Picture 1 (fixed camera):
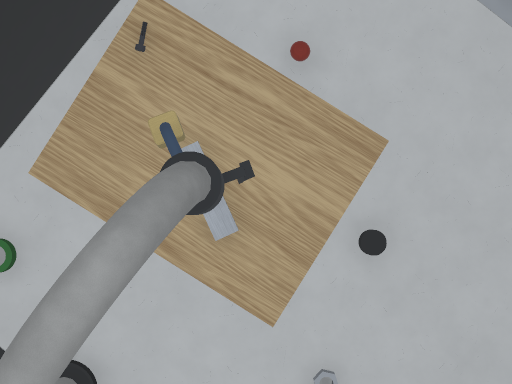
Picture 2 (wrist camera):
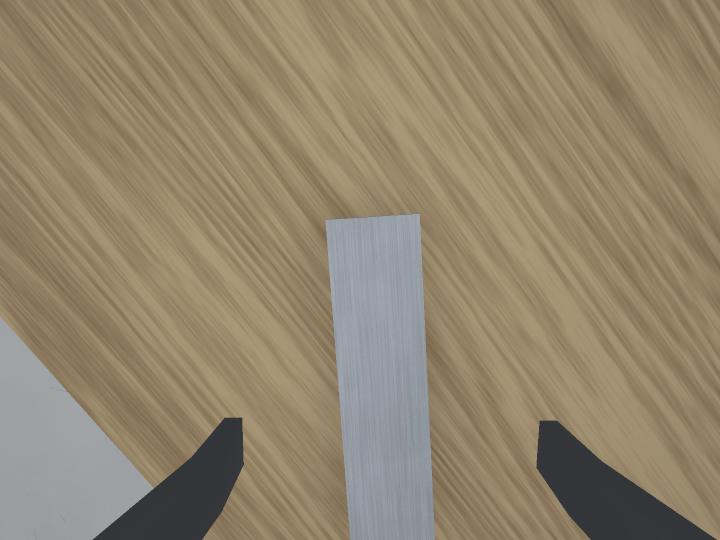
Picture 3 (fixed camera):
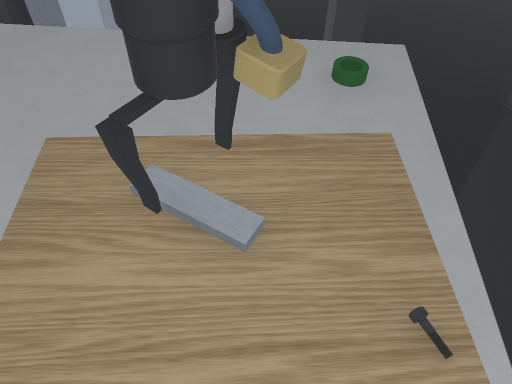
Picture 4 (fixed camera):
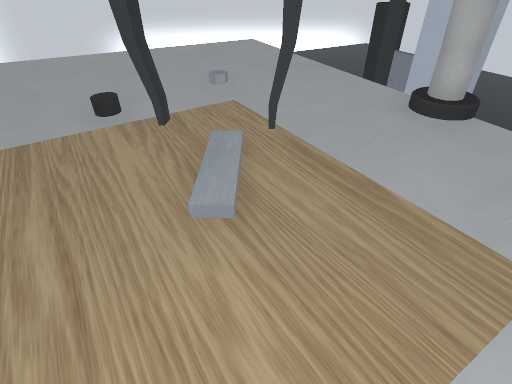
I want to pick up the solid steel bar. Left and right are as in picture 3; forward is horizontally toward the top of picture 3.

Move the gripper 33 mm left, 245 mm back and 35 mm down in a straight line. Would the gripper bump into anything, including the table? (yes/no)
no
